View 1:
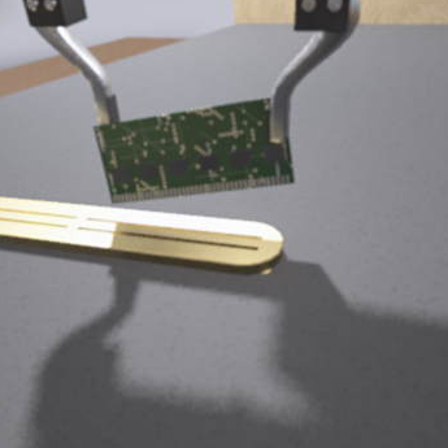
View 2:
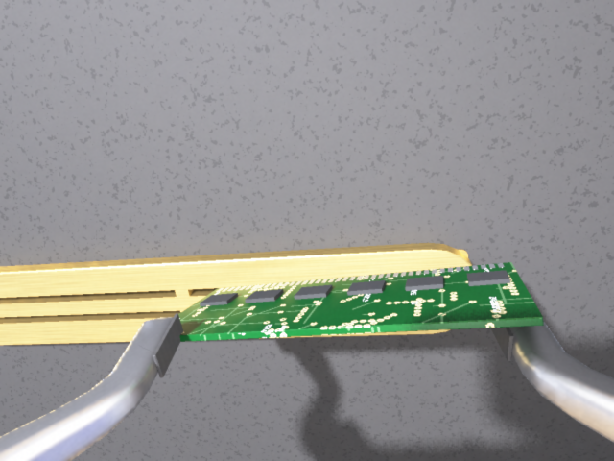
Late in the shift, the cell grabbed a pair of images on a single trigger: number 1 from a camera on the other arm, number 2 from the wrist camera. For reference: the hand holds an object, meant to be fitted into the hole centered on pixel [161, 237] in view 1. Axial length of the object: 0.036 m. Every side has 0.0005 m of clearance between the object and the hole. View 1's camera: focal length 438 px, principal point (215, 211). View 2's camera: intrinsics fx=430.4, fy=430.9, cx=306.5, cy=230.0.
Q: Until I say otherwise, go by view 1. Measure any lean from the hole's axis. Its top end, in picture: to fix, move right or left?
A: right

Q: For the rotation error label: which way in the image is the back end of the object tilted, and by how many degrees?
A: Left, 3.5°

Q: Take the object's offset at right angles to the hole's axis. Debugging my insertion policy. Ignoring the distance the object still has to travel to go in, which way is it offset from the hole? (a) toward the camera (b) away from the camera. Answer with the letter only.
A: b

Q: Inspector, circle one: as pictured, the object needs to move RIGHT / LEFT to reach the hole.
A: Left

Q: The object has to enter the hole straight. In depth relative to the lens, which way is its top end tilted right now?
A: Away from the lens

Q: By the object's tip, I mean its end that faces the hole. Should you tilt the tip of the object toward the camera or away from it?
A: away

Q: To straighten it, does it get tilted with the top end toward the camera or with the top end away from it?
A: Top toward
